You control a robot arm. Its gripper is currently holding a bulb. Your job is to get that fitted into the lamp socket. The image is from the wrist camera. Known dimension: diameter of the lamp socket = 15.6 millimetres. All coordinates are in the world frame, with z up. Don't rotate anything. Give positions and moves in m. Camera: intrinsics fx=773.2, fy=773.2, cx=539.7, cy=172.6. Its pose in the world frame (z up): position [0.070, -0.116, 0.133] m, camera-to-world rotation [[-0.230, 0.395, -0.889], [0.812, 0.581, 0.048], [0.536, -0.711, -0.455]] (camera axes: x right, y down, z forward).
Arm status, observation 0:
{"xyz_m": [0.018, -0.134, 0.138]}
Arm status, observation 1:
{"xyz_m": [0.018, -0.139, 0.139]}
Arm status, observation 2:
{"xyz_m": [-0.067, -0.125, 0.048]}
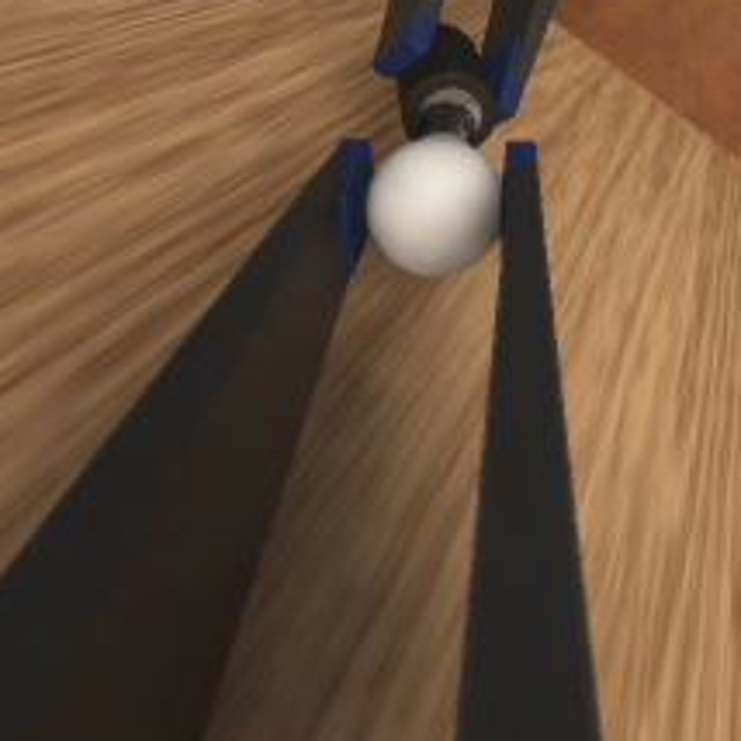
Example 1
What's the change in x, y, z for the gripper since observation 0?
[-0.085, 0.009, -0.090]
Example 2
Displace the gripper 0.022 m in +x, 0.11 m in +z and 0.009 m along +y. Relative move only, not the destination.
[0.022, 0.009, 0.110]
